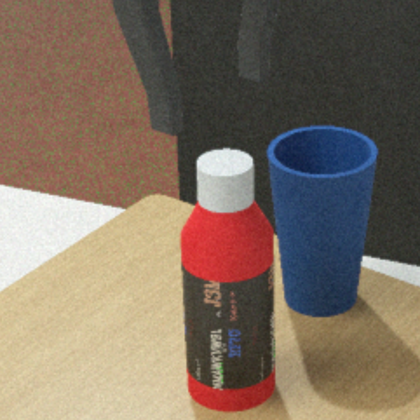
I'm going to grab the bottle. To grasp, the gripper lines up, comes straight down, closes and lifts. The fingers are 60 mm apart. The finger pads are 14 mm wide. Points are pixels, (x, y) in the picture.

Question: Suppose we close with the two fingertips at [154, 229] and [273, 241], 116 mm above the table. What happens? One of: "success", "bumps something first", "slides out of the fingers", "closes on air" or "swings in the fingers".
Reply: closes on air
